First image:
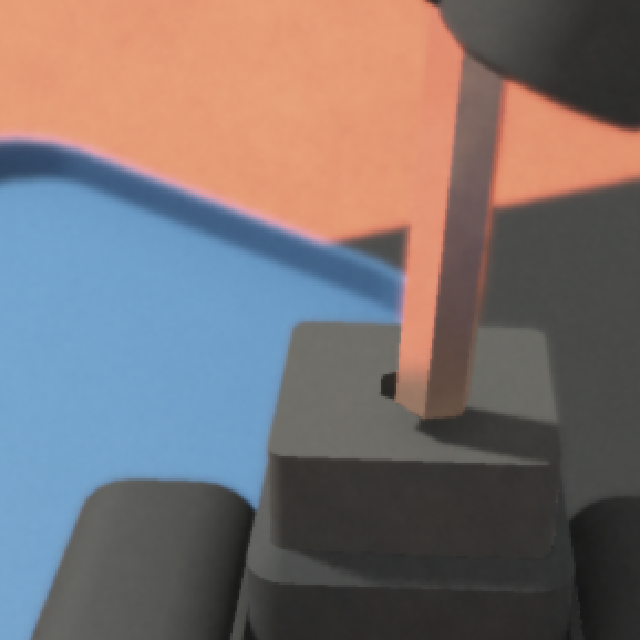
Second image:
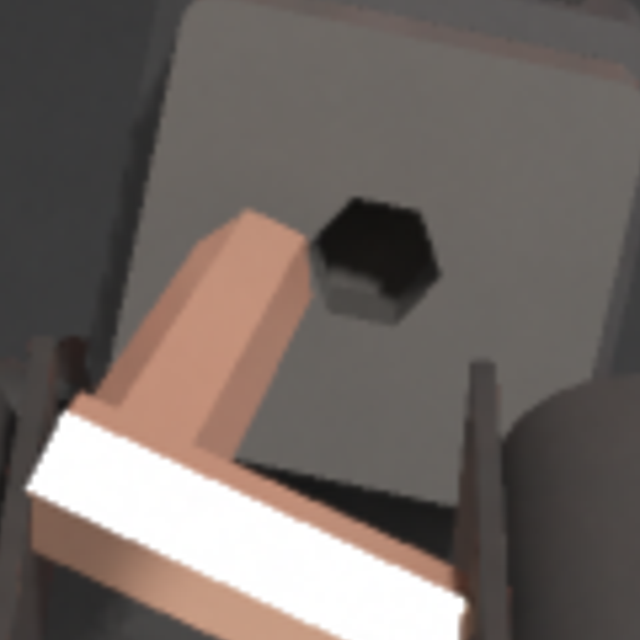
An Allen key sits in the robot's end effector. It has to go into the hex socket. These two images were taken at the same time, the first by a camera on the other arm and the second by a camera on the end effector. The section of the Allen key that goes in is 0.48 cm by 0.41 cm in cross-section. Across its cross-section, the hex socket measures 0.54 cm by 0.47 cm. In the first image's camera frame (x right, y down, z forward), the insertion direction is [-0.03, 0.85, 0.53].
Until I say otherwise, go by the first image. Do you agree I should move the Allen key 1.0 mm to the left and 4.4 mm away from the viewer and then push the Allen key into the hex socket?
Not yet. Tilt the Allen key's tail end 3° to the left and 4° away from the viewer, pivoting on its tip. Twist it 12° anticlockwise, as seen from its tail end. Then make that move, and guide it straight in.
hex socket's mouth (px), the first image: [416, 386]
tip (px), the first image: [432, 402]
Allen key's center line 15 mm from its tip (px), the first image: [457, 171]
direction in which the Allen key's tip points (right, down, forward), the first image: [-0.08, 0.80, 0.59]
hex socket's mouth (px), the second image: [374, 261]
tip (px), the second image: [255, 268]
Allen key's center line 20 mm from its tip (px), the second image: [175, 406]
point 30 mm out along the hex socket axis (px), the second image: [359, 449]
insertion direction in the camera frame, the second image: [0.05, -0.17, 0.99]
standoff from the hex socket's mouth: 1.3 mm
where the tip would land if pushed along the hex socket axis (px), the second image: [257, 262]
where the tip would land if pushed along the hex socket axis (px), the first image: [431, 420]
